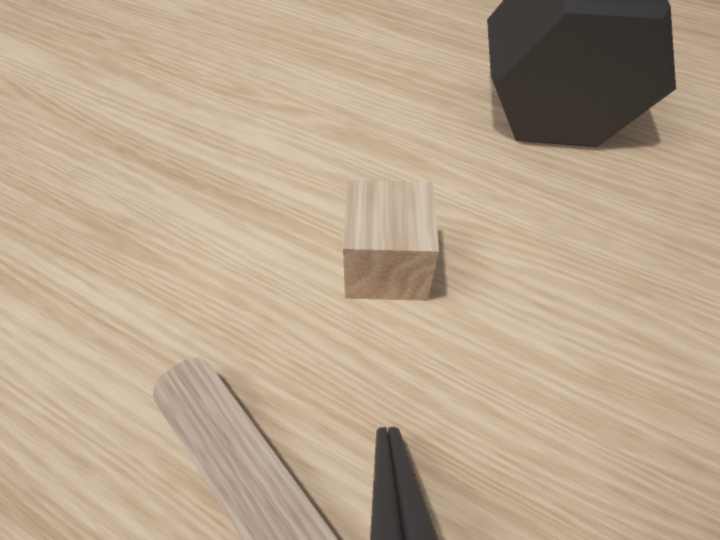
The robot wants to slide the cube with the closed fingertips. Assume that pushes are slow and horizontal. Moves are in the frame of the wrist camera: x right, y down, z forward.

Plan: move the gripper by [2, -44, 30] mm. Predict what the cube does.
It slides along with almost no turn.
